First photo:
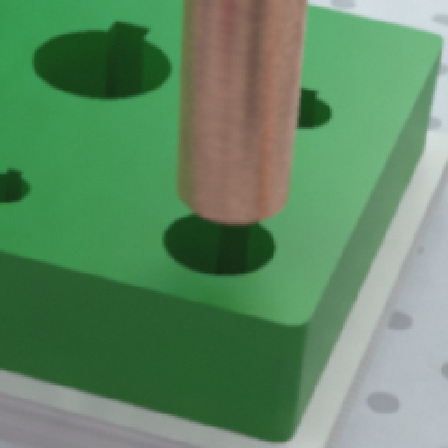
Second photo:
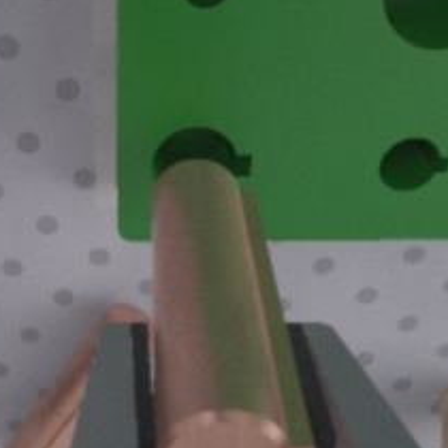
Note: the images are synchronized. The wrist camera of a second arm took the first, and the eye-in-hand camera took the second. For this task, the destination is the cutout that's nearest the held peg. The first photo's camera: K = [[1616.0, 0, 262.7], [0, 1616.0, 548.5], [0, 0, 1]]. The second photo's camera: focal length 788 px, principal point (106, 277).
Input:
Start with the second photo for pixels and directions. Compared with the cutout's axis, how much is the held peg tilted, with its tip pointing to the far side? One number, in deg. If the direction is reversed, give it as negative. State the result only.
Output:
1
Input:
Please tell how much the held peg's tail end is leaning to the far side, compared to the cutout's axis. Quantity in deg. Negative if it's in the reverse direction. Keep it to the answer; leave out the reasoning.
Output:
-1
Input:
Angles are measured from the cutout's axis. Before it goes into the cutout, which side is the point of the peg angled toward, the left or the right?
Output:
It's angled toward the right.
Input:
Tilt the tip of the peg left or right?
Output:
Left
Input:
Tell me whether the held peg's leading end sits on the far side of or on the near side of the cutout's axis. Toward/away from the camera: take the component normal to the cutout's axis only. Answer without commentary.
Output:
far side
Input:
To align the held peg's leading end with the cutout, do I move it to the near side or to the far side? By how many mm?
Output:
near side, 1.2 mm
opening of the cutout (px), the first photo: (219, 242)
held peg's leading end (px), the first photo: (232, 195)
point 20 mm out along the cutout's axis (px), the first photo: (231, 98)
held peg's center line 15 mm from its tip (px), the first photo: (240, 85)
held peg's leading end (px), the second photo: (194, 196)
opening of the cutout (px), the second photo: (194, 166)
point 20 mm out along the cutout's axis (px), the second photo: (207, 230)
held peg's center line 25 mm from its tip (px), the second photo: (204, 288)
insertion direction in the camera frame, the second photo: [0.00, -0.58, 0.81]
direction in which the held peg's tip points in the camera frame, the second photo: [0.04, -0.57, 0.82]
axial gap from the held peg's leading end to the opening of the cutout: 7.6 mm
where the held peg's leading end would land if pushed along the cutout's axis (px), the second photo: (190, 173)
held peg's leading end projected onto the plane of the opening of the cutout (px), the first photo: (228, 247)
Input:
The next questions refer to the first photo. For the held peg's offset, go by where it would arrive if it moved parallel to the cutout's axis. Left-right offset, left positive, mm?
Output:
-1.1 mm
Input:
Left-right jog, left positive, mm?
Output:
1.1 mm
